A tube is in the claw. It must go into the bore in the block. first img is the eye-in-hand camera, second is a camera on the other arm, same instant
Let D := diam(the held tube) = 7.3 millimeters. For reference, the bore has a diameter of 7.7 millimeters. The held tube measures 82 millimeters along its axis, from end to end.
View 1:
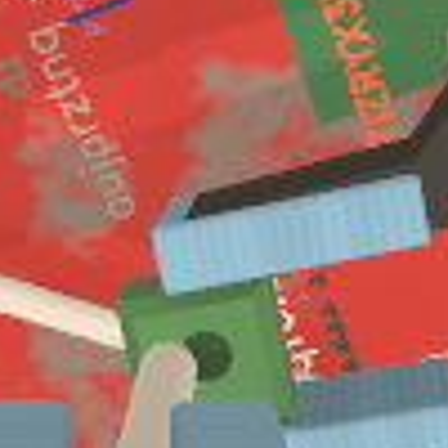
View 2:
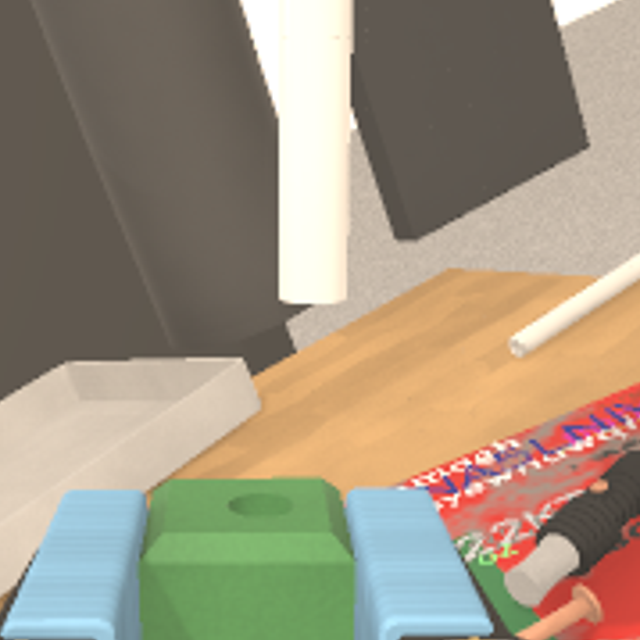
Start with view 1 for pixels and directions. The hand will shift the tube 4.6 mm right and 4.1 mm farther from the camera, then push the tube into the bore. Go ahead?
Yes. It's already straight, so go ahead.
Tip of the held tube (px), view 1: x=168, y=369
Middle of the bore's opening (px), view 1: x=205, y=356
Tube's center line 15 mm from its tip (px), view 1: x=160, y=405
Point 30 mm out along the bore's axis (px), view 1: x=192, y=423
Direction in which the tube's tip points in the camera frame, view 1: [0.10, -0.31, 0.94]
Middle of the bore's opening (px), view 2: x=261, y=505
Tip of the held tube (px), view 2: x=312, y=297
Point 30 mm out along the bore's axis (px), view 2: x=260, y=238
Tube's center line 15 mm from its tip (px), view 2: x=314, y=155
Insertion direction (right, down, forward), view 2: [0.01, 0.94, 0.34]
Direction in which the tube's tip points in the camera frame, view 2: [0.01, 0.93, 0.36]
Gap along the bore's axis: 23.3 mm
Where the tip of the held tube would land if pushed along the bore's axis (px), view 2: x=310, y=497
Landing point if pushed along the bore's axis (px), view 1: x=181, y=322

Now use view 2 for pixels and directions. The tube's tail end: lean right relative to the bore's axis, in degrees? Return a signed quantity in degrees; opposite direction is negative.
0

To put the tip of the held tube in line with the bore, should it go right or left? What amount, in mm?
5.6 mm left

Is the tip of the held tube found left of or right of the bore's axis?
Right

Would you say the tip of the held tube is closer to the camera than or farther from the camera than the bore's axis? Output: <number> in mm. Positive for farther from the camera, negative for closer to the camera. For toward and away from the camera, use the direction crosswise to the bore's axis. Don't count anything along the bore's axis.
2.6

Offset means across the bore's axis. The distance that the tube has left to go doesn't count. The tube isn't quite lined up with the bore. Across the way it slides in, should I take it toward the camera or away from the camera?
toward
